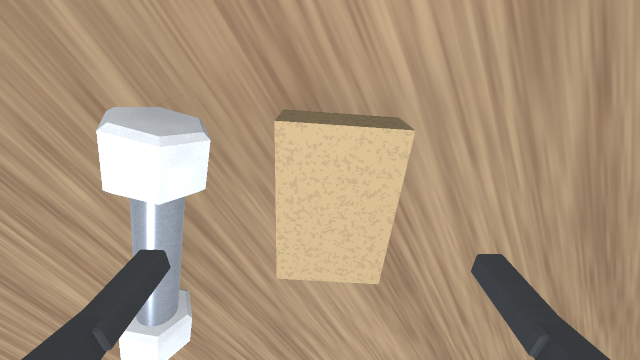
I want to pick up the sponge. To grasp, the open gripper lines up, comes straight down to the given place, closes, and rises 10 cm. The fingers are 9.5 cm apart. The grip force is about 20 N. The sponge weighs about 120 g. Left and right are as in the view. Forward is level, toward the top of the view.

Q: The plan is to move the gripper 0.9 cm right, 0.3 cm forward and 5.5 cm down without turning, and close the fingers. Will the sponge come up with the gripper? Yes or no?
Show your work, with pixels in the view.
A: Open fingertips: [244, 175] and [432, 177]
Their height above the table: 1.7 cm
Way in: clear.
The fingers overlap it by 0.9 cm from their tips.
Width at the pads: 5.9 cm
Once gripped, the pads press on it head-on.
Weight: about 120 g
Center of mass: [334, 202], 1.8 cm horizontally from the middle of where it's gripped
The pads can hold that.
Answer: Yes

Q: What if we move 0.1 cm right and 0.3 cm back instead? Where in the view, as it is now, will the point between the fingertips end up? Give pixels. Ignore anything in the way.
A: [323, 268]

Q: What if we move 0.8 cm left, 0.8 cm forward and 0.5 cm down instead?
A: [295, 230]

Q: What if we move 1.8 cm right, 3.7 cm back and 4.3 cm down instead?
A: [354, 254]

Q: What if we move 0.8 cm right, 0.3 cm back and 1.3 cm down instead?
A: [344, 241]

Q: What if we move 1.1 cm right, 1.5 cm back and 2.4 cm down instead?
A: [346, 246]

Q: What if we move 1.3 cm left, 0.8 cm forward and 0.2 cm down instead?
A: [277, 234]
